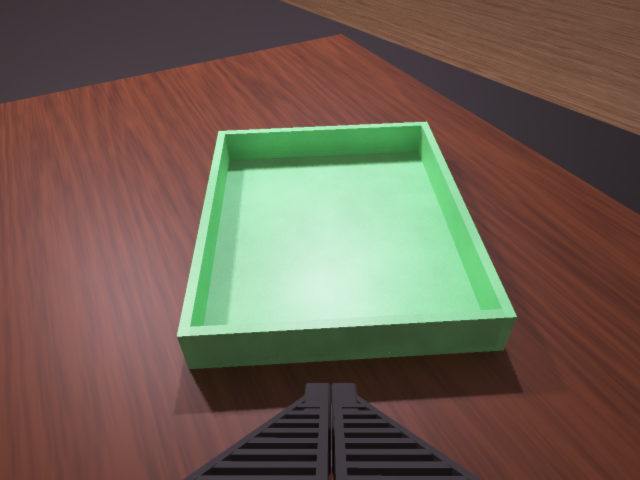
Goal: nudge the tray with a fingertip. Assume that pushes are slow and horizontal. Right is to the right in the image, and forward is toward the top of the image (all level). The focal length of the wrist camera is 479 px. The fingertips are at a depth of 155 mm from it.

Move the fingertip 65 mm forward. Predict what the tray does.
It slides along with almost no turn.
